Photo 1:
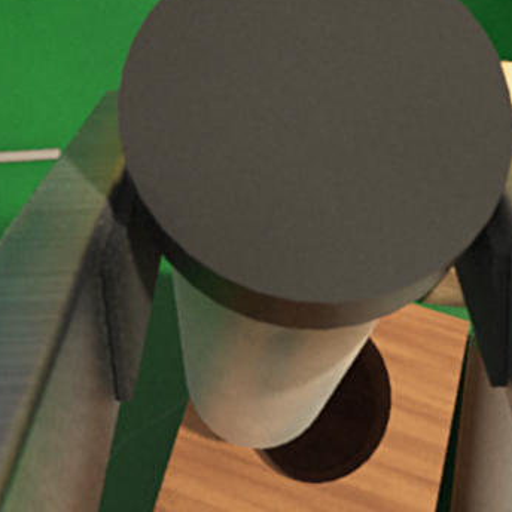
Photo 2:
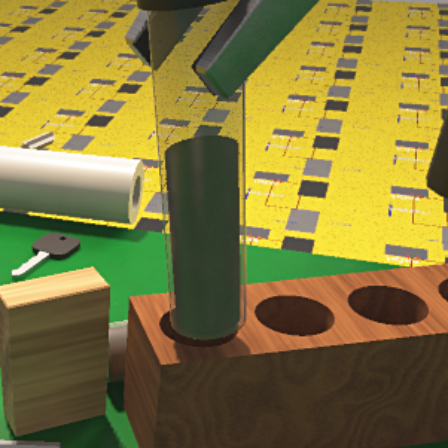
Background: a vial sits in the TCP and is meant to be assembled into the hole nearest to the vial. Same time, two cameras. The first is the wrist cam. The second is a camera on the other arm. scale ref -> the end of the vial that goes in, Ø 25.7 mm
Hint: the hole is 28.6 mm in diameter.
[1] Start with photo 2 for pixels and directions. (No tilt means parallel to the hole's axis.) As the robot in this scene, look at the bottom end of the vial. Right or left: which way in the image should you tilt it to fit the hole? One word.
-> left
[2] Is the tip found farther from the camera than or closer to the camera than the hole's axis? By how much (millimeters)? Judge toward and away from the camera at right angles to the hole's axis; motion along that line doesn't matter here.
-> Closer, 10.0 mm
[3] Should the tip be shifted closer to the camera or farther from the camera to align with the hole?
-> Farther
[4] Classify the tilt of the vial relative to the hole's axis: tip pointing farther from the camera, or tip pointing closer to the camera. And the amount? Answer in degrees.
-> 0°
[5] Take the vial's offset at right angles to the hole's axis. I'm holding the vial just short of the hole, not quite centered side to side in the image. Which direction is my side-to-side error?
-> Rightward.
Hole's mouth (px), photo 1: (313, 392)
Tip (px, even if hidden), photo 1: (258, 366)
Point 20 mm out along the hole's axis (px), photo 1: (313, 387)
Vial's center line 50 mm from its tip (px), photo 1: (274, 293)
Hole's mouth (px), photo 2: (198, 325)
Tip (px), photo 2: (208, 321)
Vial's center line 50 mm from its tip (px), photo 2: (202, 181)
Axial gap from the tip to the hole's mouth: 7.9 mm
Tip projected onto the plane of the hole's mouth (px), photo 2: (205, 341)
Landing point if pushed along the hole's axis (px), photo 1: (260, 369)
